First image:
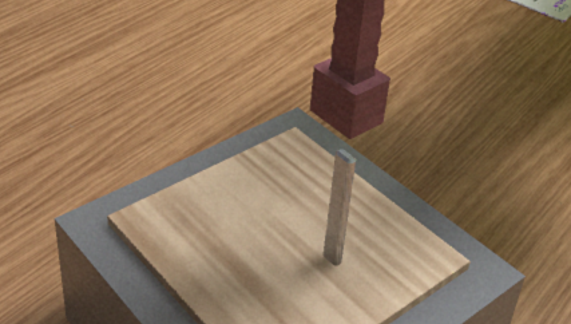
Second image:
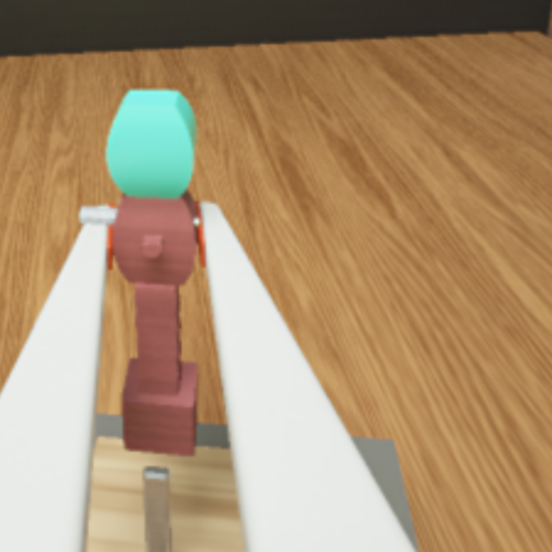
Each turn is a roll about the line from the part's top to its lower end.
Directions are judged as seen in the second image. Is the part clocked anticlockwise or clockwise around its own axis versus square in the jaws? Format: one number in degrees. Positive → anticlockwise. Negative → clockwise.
-8
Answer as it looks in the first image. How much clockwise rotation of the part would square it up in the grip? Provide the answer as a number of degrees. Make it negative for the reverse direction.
-8
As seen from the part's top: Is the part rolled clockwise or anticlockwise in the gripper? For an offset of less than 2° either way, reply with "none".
Clockwise
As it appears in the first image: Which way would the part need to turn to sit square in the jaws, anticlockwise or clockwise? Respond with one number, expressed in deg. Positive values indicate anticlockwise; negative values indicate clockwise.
8
